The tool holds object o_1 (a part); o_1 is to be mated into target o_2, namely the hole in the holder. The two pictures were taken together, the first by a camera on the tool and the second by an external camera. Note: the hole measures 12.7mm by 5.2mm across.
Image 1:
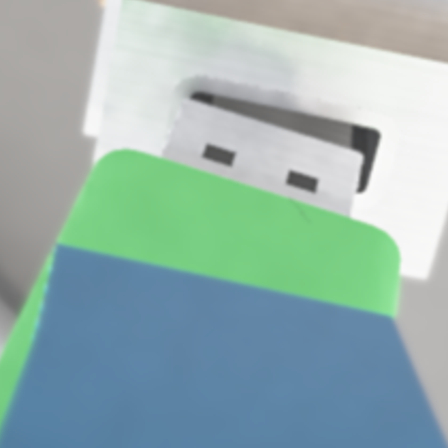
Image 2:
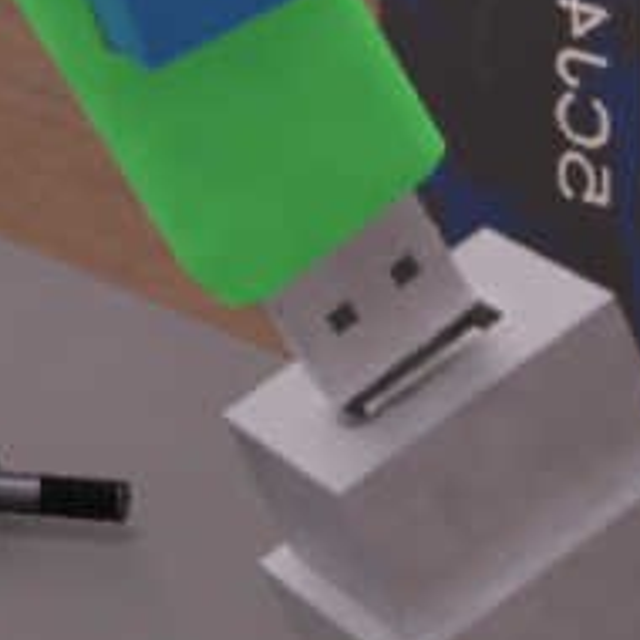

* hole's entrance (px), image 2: [414, 355]
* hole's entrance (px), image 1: [279, 143]
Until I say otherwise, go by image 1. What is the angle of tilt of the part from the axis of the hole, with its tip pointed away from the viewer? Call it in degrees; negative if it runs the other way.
0
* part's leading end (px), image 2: [395, 344]
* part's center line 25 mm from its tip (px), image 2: [227, 64]
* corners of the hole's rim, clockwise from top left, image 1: [191, 89], [383, 129], [365, 195], [177, 156]
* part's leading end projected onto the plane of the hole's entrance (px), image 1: [266, 140]
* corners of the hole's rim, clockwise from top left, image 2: [322, 395], [466, 292], [507, 315], [360, 420]
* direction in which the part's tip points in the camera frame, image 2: [0.49, 0.79, 0.38]
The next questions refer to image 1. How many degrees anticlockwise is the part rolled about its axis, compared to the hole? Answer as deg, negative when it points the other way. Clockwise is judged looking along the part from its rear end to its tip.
-4
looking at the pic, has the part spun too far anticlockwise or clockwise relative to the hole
clockwise
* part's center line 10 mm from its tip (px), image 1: [239, 235]
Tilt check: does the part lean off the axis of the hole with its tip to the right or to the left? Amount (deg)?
right, 5°
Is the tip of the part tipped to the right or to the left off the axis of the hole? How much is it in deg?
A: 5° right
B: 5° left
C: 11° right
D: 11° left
A
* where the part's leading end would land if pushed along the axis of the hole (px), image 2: [404, 362]
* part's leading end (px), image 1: [264, 153]
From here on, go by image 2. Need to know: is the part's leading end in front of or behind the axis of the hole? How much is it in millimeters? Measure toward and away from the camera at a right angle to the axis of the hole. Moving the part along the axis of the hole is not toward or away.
0 mm
